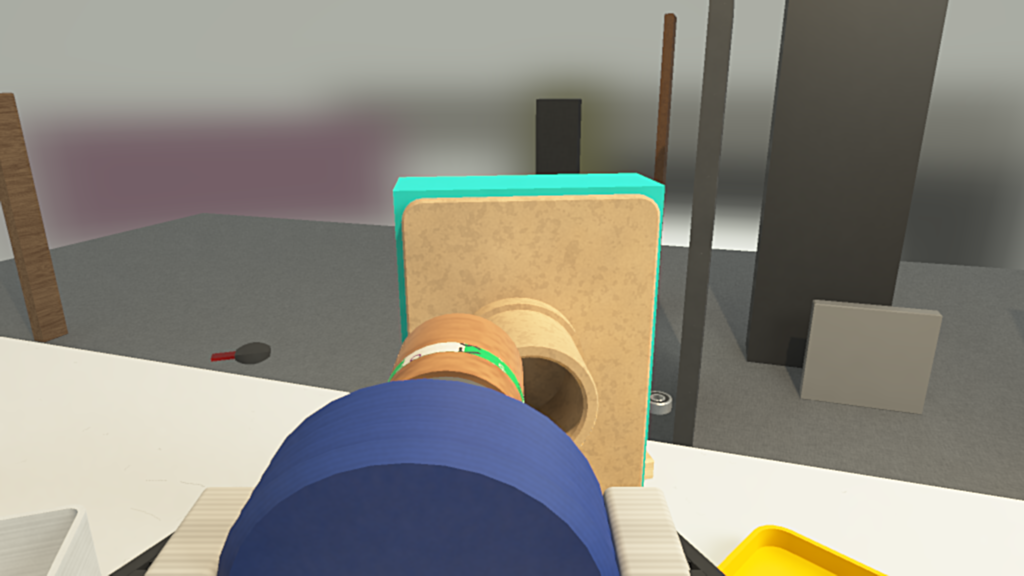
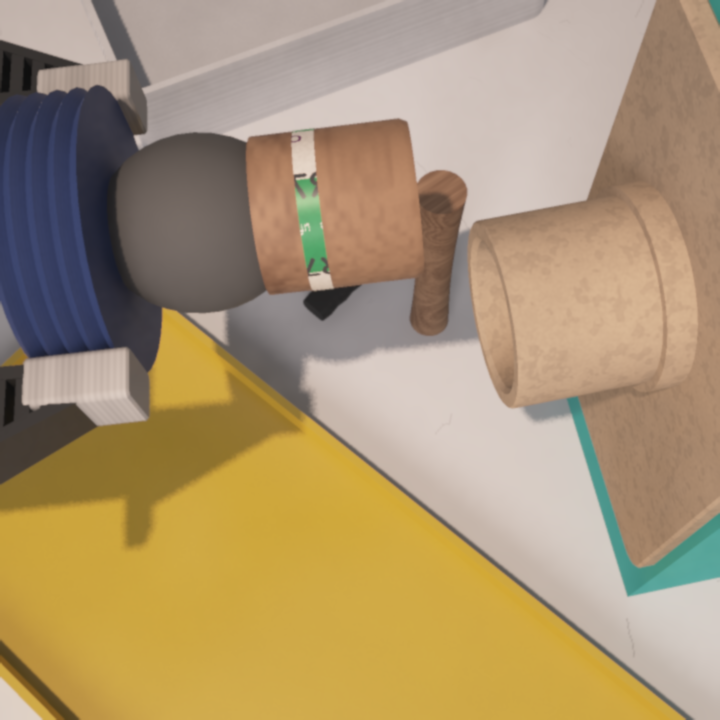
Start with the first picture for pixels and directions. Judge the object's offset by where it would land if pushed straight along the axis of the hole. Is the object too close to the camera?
Yes.
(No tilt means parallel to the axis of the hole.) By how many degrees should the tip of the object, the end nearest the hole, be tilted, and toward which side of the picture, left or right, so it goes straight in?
6° to the left
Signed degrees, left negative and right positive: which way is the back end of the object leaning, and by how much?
-6°
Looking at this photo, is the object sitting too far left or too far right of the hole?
It's sitting too far left.
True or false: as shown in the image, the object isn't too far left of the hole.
False
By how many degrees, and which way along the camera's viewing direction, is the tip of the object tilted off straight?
2° toward the camera
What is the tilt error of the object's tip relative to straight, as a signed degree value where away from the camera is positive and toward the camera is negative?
-2°
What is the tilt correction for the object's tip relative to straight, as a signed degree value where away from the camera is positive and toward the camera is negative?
+2°
